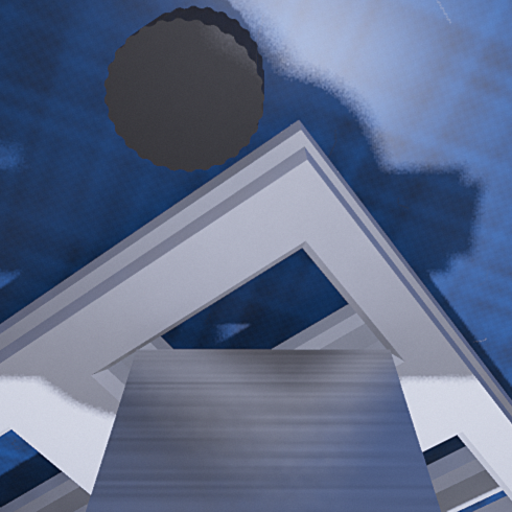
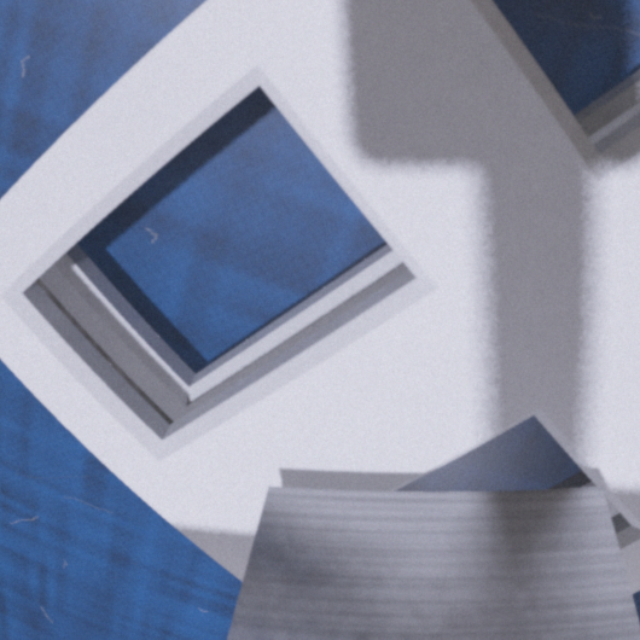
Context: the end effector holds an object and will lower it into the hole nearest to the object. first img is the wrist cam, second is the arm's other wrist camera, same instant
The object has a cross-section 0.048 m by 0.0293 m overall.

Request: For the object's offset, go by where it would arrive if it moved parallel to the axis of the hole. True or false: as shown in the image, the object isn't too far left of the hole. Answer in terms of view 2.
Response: False
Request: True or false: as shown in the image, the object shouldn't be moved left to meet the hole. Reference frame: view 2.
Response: True
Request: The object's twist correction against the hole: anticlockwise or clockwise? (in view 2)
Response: The twist correction is anticlockwise.
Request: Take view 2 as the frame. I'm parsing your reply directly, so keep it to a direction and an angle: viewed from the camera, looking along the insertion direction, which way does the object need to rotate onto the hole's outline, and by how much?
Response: counterclockwise 36.4°
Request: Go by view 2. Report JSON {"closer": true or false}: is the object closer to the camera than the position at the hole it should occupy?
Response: {"closer": true}
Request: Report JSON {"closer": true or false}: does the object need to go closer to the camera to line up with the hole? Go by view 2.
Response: {"closer": false}
